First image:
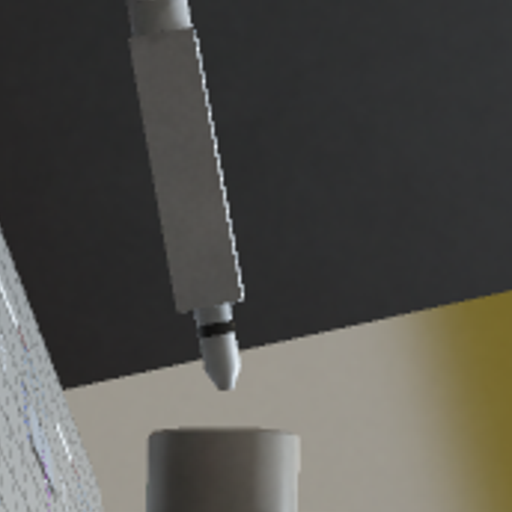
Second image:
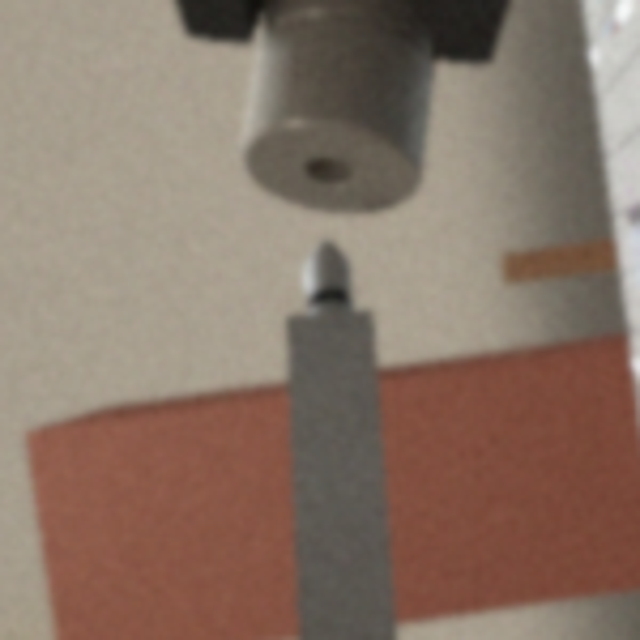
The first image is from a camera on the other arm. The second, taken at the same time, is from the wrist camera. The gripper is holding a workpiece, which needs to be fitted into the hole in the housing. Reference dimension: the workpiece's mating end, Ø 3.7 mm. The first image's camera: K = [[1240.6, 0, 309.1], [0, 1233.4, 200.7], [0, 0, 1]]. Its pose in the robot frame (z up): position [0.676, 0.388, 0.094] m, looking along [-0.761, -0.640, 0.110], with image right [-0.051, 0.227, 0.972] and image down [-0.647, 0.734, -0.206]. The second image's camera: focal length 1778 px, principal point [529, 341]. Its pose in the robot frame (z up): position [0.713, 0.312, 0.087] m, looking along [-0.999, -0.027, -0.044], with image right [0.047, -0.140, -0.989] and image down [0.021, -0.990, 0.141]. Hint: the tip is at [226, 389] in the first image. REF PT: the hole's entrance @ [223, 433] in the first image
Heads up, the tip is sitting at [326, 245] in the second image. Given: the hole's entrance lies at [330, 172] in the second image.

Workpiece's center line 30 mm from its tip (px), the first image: [176, 108]
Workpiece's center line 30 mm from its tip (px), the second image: [345, 571]
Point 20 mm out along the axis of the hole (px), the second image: [297, 398]
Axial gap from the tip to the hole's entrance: 4.7 mm
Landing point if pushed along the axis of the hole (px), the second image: [334, 195]
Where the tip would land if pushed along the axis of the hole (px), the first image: [225, 435]

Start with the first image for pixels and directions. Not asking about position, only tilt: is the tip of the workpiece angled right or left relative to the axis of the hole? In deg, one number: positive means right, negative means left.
11

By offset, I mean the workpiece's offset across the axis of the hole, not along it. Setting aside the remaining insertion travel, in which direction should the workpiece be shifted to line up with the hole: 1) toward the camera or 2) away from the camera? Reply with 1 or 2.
1

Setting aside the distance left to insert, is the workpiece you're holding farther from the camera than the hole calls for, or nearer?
Farther

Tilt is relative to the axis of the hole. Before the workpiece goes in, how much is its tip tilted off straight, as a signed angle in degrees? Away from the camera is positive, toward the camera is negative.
+10°

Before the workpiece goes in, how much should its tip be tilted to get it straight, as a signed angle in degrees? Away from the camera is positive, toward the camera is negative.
-10°
